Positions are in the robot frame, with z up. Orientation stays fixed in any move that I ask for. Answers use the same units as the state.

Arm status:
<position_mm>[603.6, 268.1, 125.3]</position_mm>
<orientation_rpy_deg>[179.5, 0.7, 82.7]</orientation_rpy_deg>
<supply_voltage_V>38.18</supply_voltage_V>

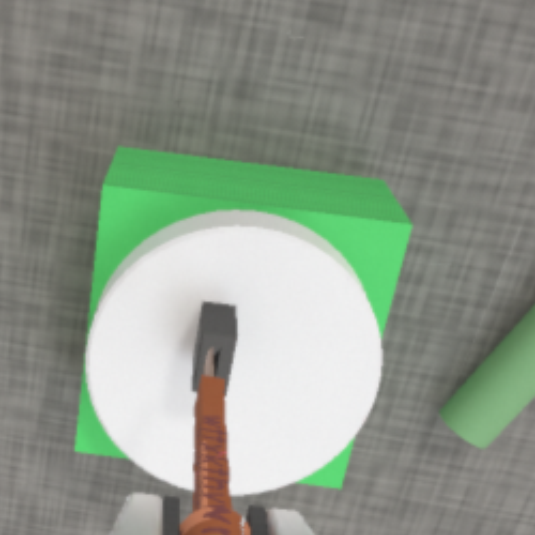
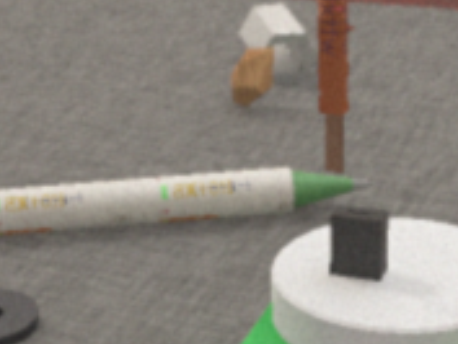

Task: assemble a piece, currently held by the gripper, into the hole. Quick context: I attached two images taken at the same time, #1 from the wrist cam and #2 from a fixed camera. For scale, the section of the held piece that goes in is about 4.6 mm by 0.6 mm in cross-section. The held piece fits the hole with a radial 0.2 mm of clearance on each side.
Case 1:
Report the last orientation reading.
[179.5, 0.7, 82.7]
